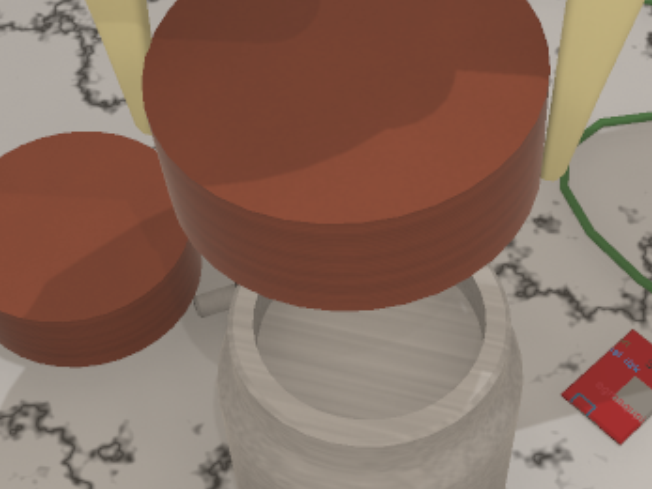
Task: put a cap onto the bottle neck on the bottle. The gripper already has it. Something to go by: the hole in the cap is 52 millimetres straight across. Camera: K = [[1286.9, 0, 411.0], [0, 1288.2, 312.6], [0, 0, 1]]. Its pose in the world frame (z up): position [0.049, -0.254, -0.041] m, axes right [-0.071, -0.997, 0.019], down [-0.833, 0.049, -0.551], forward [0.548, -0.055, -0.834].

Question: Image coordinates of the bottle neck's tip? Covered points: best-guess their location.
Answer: [369, 317]
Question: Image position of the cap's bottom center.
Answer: [355, 158]
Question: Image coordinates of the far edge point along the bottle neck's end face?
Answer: [367, 209]
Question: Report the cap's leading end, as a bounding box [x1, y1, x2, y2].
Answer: [169, 27, 541, 311]
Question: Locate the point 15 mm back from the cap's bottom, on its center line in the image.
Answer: [348, 86]
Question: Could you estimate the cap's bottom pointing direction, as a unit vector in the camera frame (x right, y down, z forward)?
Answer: [0.03, 0.56, 0.83]
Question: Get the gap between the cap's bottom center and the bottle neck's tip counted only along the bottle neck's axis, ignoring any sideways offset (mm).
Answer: 43.5 mm
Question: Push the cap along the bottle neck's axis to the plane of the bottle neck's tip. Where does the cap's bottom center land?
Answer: [359, 318]
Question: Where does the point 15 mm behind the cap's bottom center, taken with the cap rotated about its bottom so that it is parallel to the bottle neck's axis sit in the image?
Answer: [353, 87]
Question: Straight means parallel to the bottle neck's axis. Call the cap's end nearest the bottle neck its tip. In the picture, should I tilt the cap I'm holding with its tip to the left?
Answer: Yes
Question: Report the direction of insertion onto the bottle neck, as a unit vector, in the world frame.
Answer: [0.00, 0.00, -1.00]
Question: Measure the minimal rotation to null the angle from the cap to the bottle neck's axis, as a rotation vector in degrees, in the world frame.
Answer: [3, -1, 0]
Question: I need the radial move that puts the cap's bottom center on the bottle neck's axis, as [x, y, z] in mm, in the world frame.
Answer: [0.1, -1.8, 0.0]
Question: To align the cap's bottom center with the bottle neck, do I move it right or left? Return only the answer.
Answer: right
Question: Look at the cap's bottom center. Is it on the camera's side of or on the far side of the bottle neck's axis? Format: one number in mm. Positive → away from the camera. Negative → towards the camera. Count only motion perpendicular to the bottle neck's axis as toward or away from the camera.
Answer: -0.2
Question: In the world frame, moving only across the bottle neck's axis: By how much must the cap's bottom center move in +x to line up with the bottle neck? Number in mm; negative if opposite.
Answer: 0.1
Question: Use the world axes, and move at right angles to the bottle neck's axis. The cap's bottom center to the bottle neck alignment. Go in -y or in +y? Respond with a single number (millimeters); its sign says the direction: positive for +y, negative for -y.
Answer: -1.8
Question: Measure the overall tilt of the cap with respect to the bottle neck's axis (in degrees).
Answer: 3 deg
